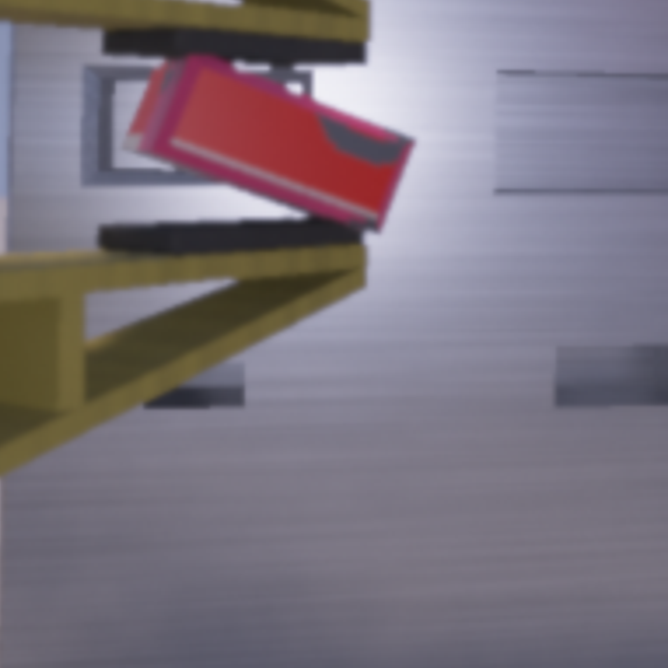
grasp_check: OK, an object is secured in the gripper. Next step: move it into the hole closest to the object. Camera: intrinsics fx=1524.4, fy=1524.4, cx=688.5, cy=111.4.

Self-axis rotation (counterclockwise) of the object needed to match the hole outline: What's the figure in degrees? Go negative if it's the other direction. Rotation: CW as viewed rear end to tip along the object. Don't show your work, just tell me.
20
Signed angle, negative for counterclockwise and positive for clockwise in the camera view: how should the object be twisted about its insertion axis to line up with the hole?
-20°
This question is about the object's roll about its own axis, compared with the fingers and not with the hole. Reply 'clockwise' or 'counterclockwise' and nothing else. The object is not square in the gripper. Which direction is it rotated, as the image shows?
clockwise
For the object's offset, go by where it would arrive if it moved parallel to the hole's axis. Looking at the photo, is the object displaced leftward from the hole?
No
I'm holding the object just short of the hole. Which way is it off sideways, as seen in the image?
Right.
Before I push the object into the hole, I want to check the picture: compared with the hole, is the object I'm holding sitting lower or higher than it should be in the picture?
lower
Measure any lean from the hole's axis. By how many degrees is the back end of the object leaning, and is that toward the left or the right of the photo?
11°, toward the right.
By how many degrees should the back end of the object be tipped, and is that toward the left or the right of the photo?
11°, toward the left.
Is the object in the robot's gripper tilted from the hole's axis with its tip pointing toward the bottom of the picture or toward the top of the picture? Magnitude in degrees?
Down, 1 degree
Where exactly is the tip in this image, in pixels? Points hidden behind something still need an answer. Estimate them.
(233, 143)
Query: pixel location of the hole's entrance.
(199, 126)
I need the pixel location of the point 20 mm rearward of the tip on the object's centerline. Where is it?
(278, 144)
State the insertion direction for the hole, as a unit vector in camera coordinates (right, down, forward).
[-0.24, 0.01, 0.97]
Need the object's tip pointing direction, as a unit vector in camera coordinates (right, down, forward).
[-0.42, 0.02, 0.91]
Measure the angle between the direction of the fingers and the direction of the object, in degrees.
57 degrees
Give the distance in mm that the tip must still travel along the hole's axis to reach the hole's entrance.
Hard to tell when looking along the axis: probably 0 to 14 mm. A side view would help.
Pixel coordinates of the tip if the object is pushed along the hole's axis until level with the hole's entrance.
(239, 141)
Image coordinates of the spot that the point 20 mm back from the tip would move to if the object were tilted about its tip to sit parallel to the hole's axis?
(216, 147)
